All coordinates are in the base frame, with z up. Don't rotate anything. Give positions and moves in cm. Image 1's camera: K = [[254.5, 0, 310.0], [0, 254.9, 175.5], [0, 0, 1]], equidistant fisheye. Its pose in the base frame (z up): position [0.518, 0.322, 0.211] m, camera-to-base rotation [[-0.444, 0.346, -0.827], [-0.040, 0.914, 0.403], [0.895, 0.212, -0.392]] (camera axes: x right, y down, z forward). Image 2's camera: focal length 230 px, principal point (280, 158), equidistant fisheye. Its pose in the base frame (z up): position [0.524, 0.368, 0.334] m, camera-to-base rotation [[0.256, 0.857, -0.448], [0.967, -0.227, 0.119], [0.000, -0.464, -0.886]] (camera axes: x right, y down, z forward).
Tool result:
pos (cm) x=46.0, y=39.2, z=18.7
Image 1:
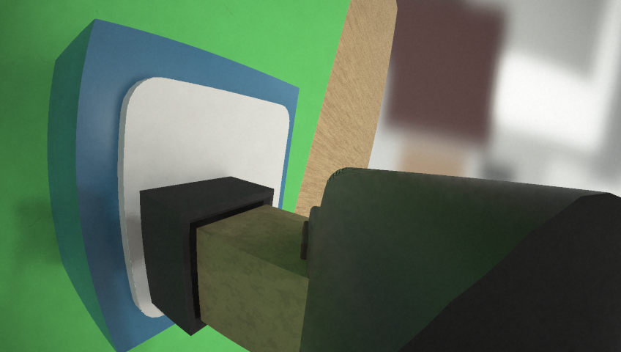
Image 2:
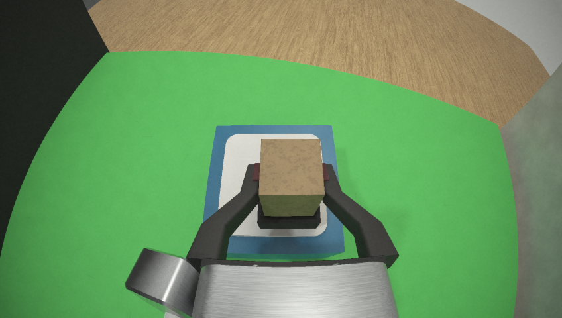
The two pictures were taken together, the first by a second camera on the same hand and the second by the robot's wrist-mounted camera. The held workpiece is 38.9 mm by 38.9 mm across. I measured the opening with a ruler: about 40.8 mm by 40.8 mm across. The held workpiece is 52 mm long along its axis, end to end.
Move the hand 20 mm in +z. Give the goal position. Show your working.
Now at x=46.0, y=39.2, z=18.7
Move by x=0.0, y=0.0, z=2.0
x: 46.0 + 0.0 = 46.0
y: 39.2 + 0.0 = 39.2
z: 18.7 + 2.0 = 20.7
Final answer: x=46.0, y=39.2, z=20.7
